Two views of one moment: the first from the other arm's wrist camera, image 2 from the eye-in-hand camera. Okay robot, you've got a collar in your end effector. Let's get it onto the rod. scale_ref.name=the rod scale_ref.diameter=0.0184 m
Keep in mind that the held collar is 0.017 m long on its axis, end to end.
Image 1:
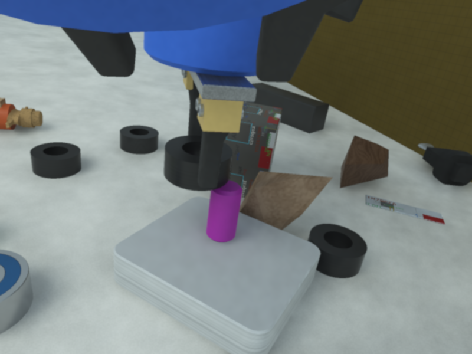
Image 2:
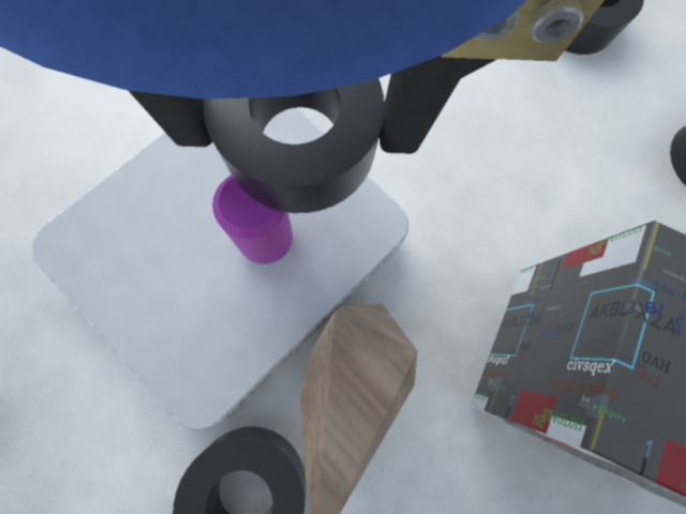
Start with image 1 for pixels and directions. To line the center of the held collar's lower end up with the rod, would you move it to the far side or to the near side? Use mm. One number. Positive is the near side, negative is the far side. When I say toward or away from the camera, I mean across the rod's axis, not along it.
8.3
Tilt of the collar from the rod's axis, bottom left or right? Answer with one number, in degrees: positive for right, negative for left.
0
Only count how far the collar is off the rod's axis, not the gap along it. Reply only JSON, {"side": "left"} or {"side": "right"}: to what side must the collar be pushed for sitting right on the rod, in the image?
{"side": "right"}
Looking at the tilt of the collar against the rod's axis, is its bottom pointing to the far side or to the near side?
far side
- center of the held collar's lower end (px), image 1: (196, 174)
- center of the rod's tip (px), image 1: (227, 185)
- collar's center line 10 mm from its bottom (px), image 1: (198, 159)
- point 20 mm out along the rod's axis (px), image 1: (231, 154)
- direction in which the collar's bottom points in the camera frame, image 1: [-0.13, 0.87, 0.47]
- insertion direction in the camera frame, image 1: [-0.13, 0.89, 0.44]
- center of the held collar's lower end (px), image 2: (300, 141)
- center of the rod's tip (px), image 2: (248, 200)
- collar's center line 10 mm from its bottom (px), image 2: (297, 120)
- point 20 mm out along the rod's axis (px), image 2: (231, 165)
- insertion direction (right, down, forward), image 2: [-0.07, 0.22, 0.97]
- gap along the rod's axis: 0.8 mm
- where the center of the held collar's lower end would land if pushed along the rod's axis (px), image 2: (300, 143)
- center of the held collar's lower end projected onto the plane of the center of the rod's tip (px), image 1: (196, 175)
